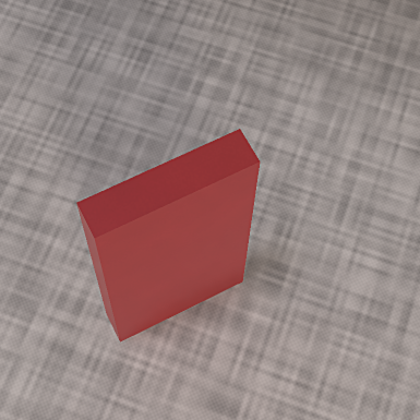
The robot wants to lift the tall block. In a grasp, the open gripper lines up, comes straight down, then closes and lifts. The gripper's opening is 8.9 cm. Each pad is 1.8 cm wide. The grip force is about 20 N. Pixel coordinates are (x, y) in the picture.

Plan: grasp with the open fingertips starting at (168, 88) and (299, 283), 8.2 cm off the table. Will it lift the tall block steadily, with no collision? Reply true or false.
true
